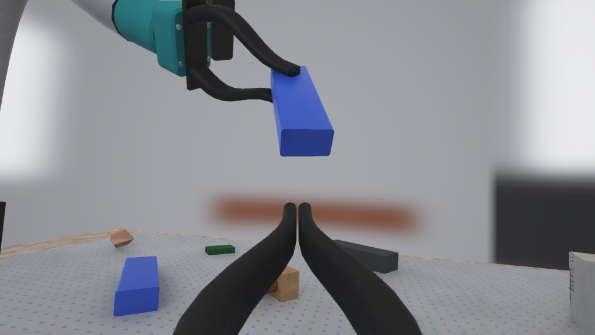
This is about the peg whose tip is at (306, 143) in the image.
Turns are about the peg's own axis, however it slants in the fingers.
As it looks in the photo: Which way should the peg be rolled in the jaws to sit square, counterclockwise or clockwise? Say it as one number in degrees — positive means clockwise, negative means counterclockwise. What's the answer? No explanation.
+6
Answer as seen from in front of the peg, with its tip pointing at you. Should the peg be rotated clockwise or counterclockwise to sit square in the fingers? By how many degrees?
Clockwise, 6°
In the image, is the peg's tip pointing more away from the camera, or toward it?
Toward
